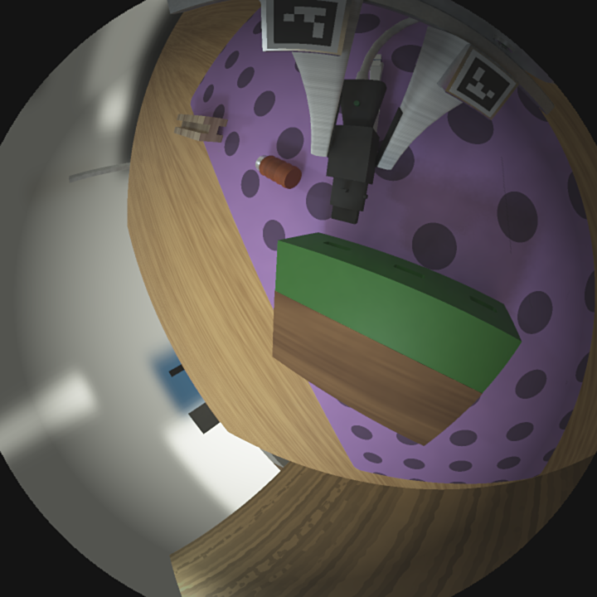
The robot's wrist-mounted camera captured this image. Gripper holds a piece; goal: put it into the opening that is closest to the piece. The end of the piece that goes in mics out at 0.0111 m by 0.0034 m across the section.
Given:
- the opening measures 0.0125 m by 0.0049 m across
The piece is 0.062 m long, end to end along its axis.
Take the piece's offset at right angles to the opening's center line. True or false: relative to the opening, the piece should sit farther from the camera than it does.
False
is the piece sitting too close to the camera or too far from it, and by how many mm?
too far from the camera, 2.8 mm
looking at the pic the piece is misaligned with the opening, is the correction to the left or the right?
to the left
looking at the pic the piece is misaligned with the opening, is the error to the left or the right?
to the right
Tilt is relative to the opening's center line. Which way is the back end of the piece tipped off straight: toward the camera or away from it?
The back end is tipped toward the camera.
